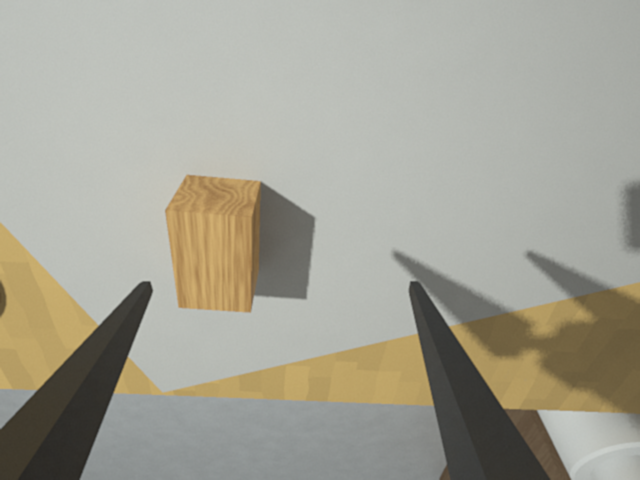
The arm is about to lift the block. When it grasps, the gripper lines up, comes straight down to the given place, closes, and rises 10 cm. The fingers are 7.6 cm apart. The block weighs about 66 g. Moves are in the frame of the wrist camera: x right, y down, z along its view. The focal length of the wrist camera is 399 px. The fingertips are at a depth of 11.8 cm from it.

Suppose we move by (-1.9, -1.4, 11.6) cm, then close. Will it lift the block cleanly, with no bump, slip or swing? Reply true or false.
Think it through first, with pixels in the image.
Open fingertips: (202, 238) and (332, 238)
Their height above the table: 1.6 cm
Way in: a finger hits the block at (192, 267).
Answer: false
